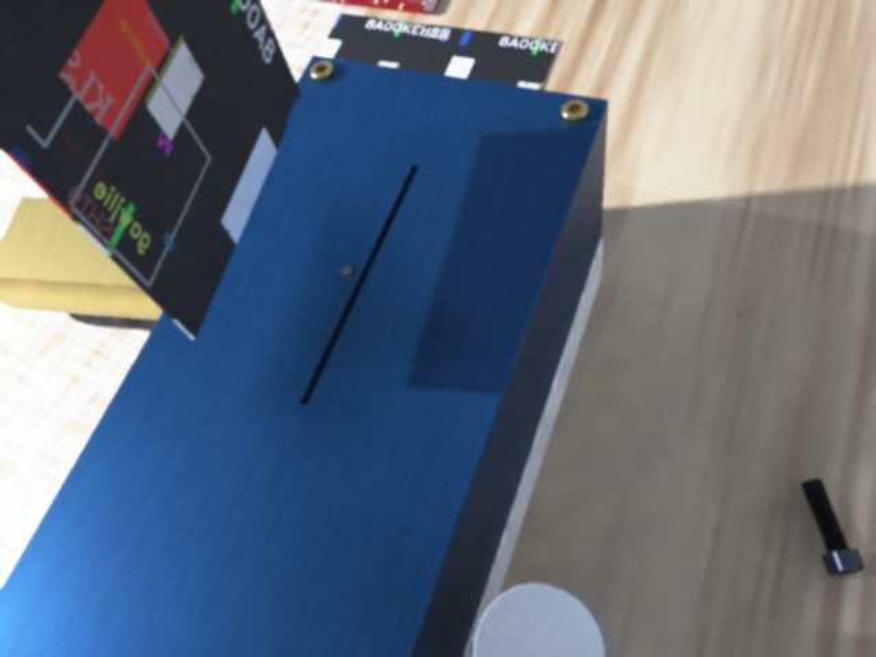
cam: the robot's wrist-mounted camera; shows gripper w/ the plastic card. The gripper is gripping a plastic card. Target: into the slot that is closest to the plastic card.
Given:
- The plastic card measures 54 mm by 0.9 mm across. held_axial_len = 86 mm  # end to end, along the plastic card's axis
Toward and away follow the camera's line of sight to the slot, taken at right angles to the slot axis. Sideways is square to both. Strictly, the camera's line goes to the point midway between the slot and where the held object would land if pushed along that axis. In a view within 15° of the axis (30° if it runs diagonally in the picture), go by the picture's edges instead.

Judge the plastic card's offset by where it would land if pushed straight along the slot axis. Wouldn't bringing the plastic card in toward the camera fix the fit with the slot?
Yes
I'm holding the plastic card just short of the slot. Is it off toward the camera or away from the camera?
It's off away from the camera.
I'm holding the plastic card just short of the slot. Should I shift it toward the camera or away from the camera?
I should shift it toward the camera.
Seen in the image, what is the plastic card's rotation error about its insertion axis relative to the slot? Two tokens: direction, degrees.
anticlockwise 6
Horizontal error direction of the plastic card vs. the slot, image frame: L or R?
L
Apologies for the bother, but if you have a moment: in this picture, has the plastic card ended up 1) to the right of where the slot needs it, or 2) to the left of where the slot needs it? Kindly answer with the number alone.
2
